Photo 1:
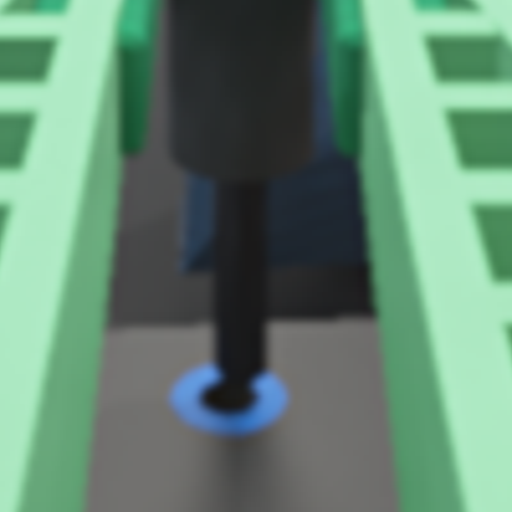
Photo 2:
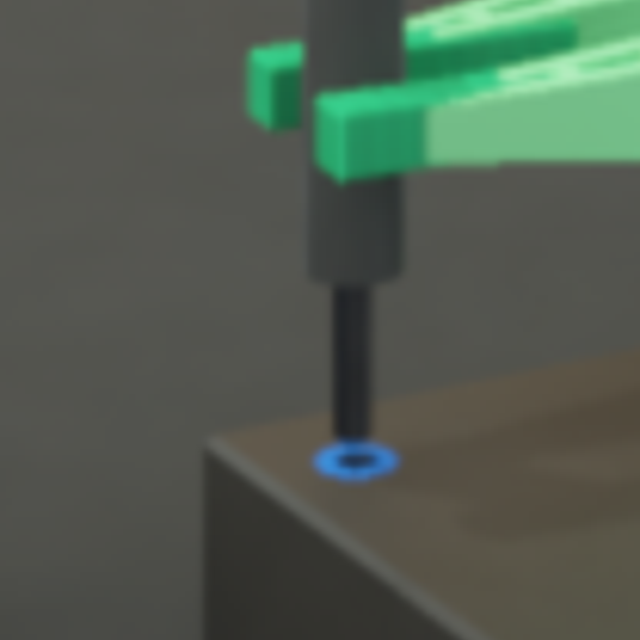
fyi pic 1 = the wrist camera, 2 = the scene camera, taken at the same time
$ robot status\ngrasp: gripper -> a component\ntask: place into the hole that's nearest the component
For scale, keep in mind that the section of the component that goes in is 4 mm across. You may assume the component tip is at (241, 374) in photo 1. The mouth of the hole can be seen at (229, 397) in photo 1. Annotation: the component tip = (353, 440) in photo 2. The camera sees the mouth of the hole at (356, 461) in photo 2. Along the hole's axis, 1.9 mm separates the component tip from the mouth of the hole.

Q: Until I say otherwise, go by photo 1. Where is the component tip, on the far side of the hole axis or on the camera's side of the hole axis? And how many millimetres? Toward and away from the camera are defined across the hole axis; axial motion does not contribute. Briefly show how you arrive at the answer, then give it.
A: Photo 1: lower end at (241, 374), hole at (229, 397)
Photo 2: lower end at (353, 440), hole at (356, 461)
Let g be the gap along the axis, d the offset away from photo 1's camera, and s the offset to the right in photo 1
s ≈ 0.9 mm
In photo 1 it looks 1.5 mm out along the axis: 0.82 g + 0.57 d = 1.5
In photo 2 it looks -0.3 mm across the axis (right is positive): -0.91 d - 0.41 s = -0.3
Solving: g = 1.9 mm, d = -0.1 mm
Final answer: 0.1 mm to the camera's side
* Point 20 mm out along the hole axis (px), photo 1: (228, 145)
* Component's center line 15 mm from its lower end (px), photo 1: (241, 185)
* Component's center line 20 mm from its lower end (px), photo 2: (353, 250)
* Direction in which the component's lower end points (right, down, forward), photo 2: [-0.02, 0.98, 0.19]
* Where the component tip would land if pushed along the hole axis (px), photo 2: (353, 458)
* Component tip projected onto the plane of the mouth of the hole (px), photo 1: (241, 397)
